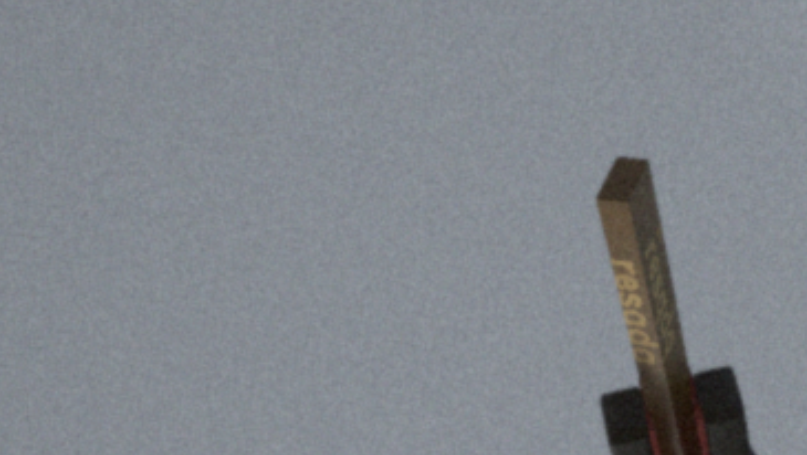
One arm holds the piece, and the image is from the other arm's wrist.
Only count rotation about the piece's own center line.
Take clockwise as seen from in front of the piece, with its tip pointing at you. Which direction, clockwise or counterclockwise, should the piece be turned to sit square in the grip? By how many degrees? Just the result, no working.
Counterclockwise, 28°

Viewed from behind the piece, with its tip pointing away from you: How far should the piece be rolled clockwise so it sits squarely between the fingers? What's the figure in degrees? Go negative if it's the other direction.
28

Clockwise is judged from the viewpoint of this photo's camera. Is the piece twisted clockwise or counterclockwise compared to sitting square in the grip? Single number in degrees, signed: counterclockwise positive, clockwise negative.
-28
